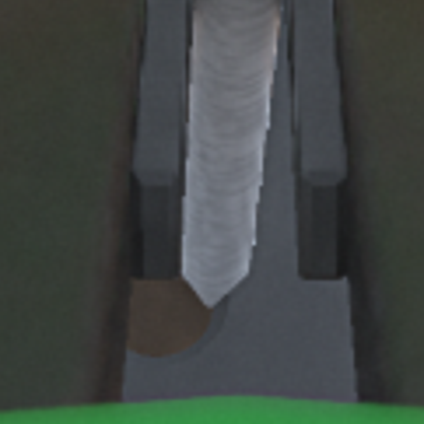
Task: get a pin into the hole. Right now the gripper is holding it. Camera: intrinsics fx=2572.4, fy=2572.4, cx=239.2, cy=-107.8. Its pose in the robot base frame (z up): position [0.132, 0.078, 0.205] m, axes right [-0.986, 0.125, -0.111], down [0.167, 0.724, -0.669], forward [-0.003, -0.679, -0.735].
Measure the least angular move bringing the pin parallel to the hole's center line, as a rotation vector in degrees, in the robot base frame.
[0, 3, 0]

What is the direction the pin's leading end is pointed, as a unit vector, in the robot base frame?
[0.13, -0.19, -0.97]

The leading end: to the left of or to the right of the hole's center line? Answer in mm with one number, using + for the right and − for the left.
+3.0

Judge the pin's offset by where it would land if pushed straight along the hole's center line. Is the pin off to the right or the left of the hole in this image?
The right

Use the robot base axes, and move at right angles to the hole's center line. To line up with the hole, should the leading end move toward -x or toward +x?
+x
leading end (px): [209, 301]
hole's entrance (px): [157, 298]
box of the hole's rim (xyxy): [101, 247, 213, 351]
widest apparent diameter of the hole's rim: 113 px
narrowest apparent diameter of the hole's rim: 103 px
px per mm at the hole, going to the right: 17.4
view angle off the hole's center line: 23.8°
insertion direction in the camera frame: [0.00, 0.54, 0.84]
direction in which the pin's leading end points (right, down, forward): [-0.05, 0.54, 0.84]

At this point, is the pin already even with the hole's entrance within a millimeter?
yes
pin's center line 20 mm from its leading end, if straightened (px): [206, 142]
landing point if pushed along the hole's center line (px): [209, 303]
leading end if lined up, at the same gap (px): [157, 297]
